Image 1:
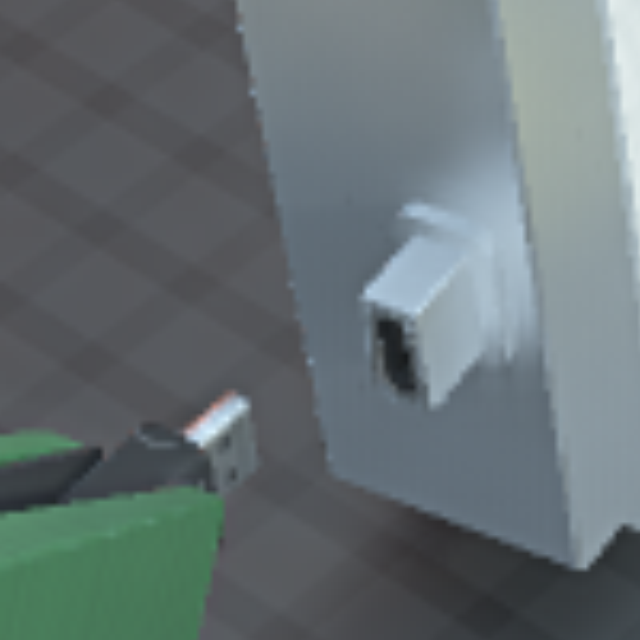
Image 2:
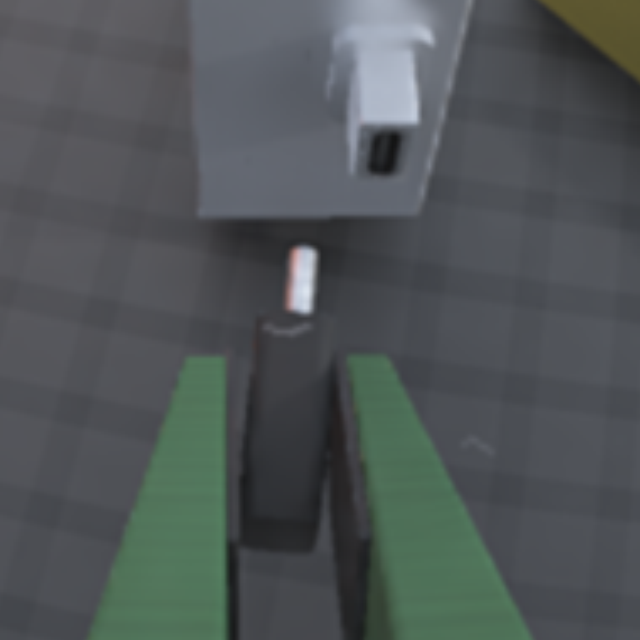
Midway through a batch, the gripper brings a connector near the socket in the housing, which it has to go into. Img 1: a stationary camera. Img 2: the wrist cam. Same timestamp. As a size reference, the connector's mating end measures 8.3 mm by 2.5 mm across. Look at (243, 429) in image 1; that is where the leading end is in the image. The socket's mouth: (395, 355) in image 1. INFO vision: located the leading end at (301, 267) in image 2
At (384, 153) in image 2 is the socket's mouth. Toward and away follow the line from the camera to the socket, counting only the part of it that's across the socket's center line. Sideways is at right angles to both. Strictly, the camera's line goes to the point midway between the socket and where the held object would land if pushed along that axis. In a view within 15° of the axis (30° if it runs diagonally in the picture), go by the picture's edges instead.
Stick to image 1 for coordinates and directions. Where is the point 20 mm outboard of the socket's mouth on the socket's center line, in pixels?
(255, 518)
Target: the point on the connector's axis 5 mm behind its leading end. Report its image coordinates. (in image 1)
(202, 466)
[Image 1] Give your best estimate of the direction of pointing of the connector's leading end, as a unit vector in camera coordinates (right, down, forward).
[0.57, -0.56, 0.60]
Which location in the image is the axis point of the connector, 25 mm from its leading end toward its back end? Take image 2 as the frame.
(277, 528)
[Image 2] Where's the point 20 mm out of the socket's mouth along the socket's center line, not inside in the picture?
(397, 350)
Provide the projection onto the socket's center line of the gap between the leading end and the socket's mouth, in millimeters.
10.7 mm
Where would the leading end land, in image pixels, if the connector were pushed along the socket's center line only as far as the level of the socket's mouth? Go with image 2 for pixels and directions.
(299, 166)
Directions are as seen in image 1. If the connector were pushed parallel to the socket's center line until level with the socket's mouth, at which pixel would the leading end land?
(318, 344)
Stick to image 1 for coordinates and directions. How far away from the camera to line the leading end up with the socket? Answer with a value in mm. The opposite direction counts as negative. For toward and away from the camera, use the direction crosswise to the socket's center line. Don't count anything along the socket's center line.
-6.4
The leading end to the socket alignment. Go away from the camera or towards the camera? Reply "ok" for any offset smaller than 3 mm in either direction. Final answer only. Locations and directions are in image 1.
Towards
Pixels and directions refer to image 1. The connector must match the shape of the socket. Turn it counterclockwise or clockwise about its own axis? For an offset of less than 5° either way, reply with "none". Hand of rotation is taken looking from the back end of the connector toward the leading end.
none
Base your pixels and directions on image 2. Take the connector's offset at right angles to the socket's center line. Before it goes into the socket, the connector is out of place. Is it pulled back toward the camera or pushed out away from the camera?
Pushed out
